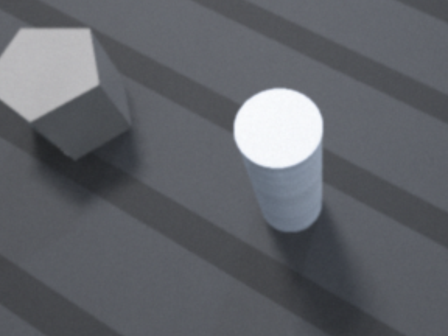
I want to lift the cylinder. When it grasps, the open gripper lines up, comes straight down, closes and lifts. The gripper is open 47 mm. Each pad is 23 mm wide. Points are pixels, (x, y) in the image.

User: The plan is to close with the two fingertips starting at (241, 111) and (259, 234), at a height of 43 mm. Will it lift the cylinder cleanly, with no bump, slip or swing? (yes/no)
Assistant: yes
